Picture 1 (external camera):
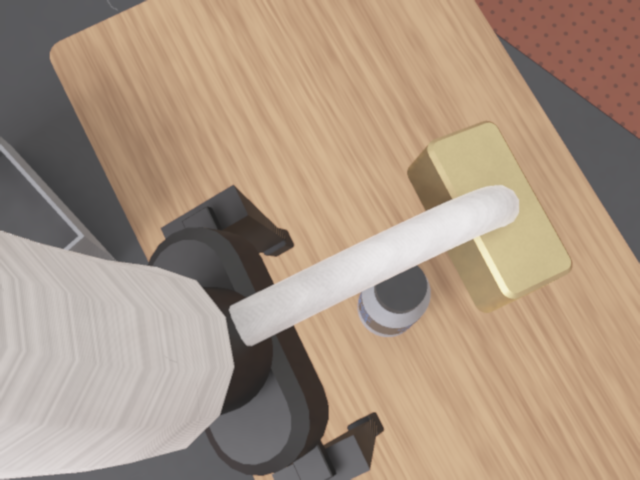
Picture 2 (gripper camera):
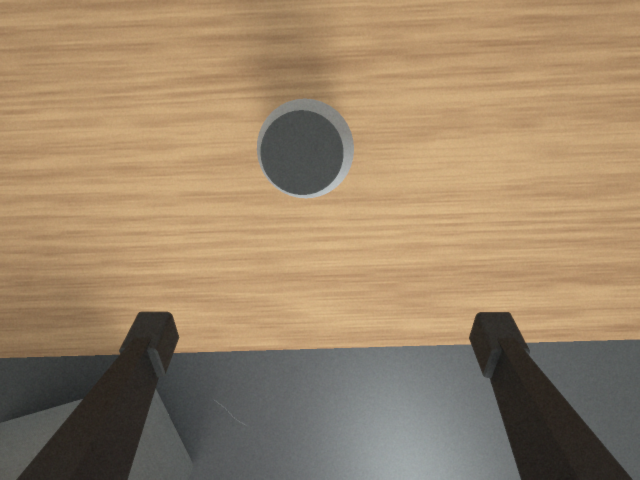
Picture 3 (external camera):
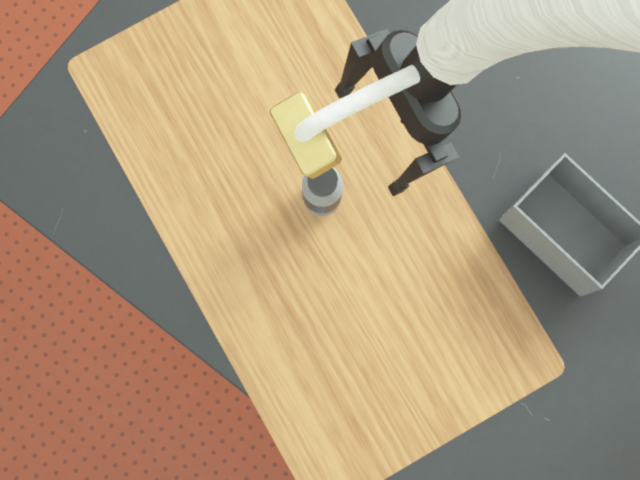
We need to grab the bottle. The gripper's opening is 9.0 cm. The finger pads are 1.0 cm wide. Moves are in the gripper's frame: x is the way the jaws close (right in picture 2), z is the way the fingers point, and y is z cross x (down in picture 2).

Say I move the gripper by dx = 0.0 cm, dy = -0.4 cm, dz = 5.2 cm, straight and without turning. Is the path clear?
Yes.

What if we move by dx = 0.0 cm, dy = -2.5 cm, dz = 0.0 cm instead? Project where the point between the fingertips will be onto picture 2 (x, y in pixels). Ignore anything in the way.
(323, 259)

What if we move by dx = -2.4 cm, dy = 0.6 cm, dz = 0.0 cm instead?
(247, 338)

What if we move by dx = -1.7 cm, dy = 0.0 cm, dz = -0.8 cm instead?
(264, 344)

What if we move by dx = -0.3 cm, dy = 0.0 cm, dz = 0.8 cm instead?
(315, 306)

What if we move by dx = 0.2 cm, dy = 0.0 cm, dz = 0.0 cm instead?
(328, 325)

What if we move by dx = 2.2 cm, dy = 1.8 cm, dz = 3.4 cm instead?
(378, 292)

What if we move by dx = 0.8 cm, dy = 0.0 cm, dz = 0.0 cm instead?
(349, 325)
